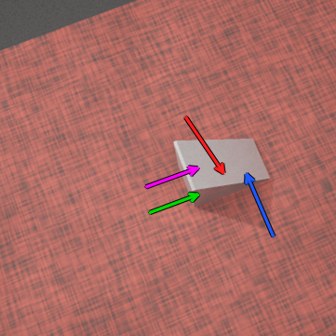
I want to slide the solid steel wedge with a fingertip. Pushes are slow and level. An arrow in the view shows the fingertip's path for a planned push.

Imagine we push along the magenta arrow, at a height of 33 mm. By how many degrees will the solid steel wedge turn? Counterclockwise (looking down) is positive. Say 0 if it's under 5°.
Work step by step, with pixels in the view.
The push goes from (146, 186) to (197, 168).
In the view, it goes mostly right.
The center of mass is at (213, 170). Projected to the push's height, it's at (214, 162).
The push's line passes through the center of mass.
Pushing right, through the center of mass, slides it with almost no turn.
Answer: 0
